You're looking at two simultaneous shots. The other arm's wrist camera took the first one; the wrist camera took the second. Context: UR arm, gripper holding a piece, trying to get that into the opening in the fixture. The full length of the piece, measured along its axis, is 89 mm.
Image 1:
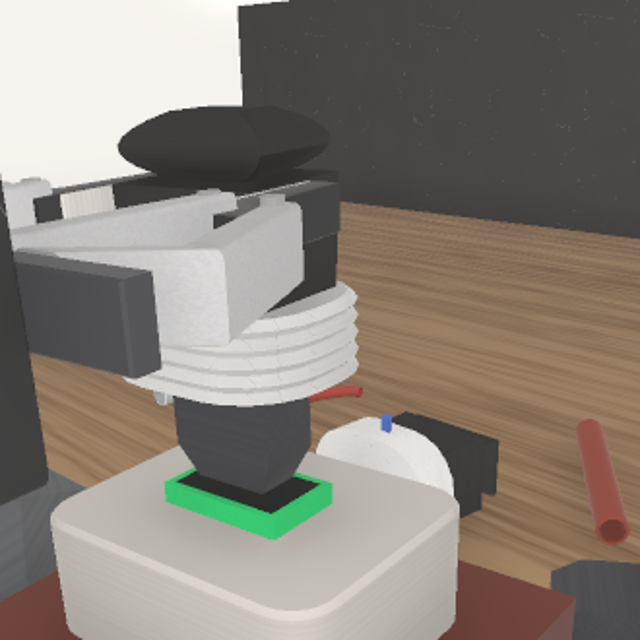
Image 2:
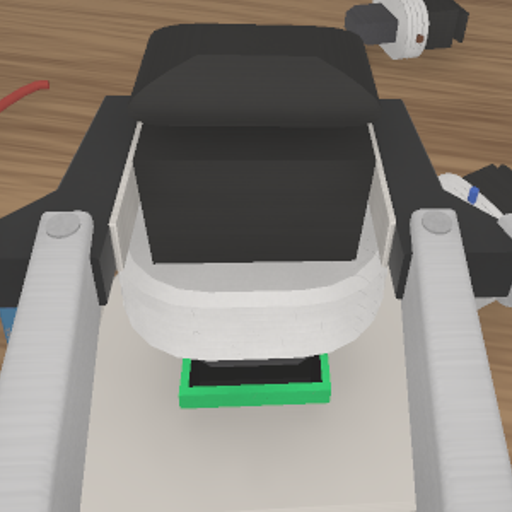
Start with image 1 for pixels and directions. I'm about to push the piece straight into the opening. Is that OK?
Yes. It's lined up and straight, so push it straight in.
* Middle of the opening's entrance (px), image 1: (247, 482)
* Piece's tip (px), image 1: (245, 475)
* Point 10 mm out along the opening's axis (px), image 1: (244, 447)
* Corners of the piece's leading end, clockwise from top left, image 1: (200, 474), (230, 458), (292, 476), (262, 494)
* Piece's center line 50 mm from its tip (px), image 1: (232, 285)
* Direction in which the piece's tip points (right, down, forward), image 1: [0.06, 0.91, 0.41]
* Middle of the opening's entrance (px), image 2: (256, 348)
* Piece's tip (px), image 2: (255, 344)
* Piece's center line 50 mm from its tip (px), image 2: (256, 202)
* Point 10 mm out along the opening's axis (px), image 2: (256, 324)
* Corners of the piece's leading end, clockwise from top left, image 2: (215, 325), (295, 322), (297, 364), (212, 367)
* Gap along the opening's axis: 2 mm
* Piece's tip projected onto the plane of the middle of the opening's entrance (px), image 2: (255, 348)
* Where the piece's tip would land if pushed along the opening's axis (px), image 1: (246, 482)
